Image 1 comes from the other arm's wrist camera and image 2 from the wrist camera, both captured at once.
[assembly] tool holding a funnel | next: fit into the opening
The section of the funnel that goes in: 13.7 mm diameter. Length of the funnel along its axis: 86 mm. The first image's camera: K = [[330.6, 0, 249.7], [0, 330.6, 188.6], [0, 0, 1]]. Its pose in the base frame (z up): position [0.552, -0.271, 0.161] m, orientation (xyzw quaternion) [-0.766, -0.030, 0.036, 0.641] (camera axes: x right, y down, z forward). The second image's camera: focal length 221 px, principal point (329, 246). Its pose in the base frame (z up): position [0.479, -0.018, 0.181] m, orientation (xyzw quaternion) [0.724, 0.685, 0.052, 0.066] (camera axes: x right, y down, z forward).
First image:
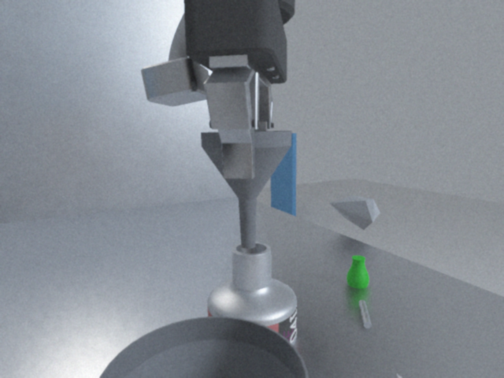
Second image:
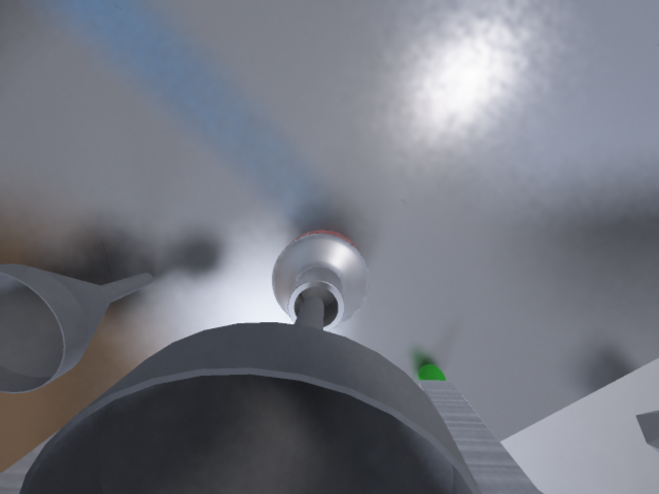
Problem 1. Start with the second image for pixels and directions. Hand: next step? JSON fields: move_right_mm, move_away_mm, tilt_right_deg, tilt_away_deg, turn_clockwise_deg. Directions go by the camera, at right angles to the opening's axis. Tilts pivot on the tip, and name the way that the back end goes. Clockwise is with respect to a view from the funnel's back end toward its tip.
{"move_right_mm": 1.7, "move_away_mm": 1.7, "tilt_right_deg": 0, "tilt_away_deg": 0, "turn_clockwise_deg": 0}

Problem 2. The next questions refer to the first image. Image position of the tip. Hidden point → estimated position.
(248, 246)

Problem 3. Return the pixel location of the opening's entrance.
(251, 248)

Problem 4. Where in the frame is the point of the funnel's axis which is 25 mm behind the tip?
(247, 214)

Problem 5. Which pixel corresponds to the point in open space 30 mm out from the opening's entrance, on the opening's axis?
(250, 210)

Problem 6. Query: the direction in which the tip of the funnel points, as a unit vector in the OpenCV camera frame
[0.02, 0.98, 0.18]

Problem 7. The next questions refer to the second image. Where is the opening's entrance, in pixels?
(316, 307)

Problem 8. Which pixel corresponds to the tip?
(313, 305)

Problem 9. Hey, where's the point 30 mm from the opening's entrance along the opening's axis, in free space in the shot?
(310, 341)

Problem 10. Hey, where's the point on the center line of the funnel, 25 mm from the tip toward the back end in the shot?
(307, 332)

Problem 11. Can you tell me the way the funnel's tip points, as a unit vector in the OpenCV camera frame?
[0.02, -0.17, 0.99]

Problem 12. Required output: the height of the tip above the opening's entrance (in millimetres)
2

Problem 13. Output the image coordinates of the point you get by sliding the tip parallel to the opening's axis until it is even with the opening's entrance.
(313, 304)

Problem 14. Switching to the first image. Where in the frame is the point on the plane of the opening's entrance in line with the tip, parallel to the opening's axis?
(248, 248)
